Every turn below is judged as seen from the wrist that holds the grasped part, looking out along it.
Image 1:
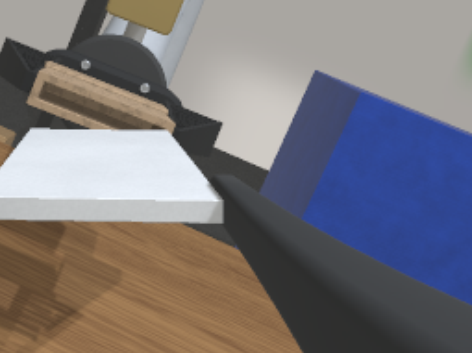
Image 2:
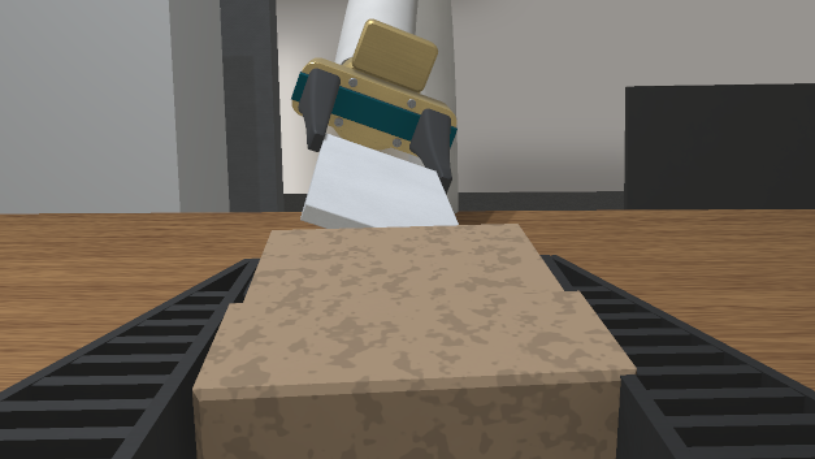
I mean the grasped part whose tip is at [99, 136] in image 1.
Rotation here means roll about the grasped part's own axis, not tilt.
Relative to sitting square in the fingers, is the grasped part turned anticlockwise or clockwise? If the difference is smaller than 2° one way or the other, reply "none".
none

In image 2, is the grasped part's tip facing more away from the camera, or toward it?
Toward
